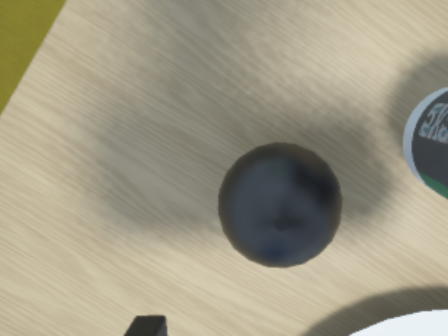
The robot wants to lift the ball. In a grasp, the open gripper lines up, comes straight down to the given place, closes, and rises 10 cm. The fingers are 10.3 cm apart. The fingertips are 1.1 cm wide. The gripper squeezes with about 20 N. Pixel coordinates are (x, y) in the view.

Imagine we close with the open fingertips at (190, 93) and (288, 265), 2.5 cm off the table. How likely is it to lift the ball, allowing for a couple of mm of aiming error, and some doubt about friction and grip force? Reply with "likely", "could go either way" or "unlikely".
could go either way
